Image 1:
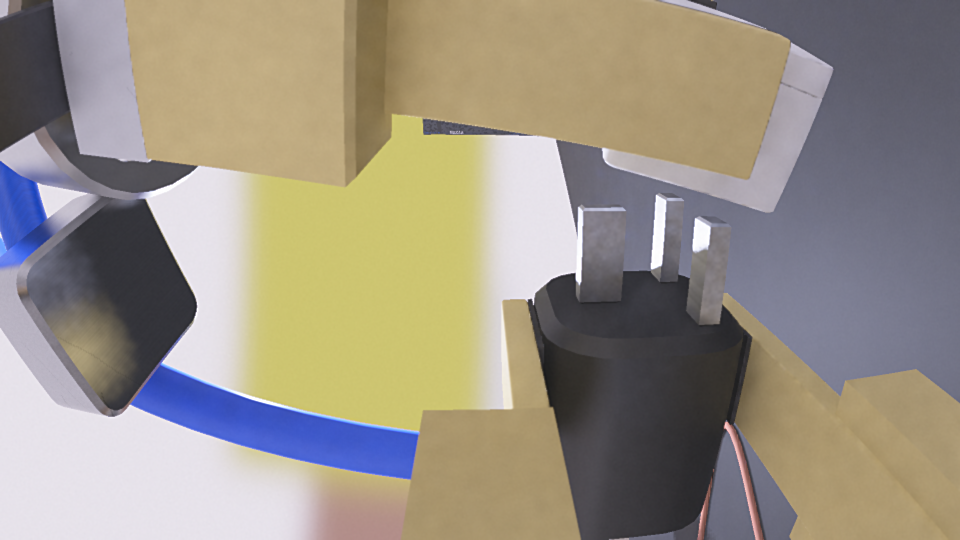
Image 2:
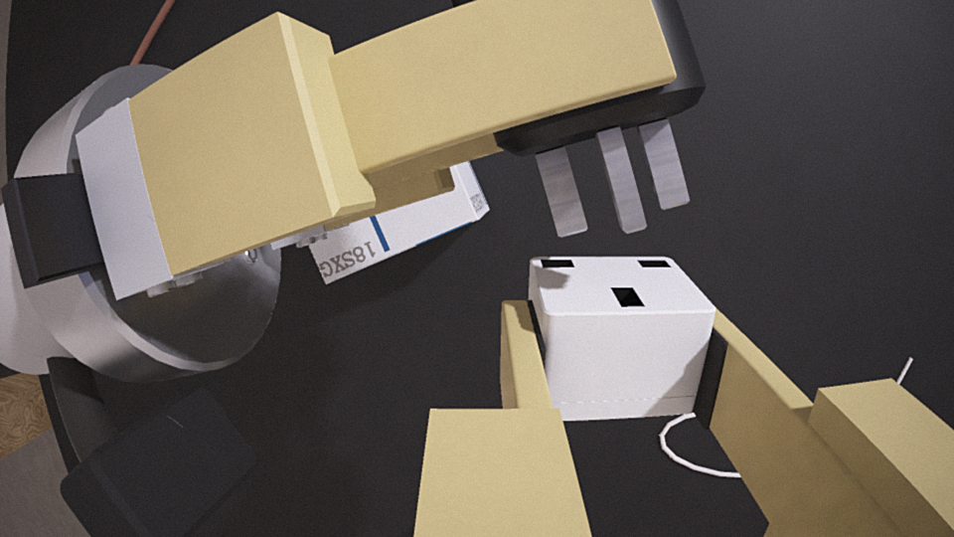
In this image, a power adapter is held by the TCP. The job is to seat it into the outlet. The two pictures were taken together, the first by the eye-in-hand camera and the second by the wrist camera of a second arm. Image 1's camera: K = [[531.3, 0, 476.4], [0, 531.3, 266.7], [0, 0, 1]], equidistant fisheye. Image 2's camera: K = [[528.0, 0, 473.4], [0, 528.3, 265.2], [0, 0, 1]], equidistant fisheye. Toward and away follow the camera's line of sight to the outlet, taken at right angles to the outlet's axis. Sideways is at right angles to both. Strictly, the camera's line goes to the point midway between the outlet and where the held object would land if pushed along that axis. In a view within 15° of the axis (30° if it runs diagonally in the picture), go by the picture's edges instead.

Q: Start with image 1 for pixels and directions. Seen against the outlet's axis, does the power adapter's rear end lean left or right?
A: right
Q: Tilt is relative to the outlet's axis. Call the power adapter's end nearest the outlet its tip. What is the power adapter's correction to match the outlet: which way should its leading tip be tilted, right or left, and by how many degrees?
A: Right, 17 degrees
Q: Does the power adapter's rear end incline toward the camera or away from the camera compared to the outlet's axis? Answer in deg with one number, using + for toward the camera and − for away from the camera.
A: 13
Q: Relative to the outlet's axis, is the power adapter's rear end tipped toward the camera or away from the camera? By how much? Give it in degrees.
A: toward, 13 degrees
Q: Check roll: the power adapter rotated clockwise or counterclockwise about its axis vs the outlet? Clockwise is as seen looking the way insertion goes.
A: clockwise
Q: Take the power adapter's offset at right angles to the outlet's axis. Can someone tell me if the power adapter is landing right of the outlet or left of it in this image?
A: It's landing left of it.
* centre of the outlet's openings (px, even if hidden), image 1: (677, 148)
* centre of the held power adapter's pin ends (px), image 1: (641, 206)
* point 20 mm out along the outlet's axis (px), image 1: (641, 243)
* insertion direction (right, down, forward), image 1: [0.16, -0.79, -0.59]
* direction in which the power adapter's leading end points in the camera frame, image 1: [-0.02, -0.95, -0.31]
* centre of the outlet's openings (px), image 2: (617, 281)
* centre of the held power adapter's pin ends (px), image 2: (629, 224)
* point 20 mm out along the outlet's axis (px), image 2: (626, 183)
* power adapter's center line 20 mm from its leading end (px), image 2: (600, 122)
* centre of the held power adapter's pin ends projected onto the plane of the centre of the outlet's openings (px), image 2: (622, 285)
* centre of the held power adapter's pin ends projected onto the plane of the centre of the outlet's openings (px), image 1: (664, 143)
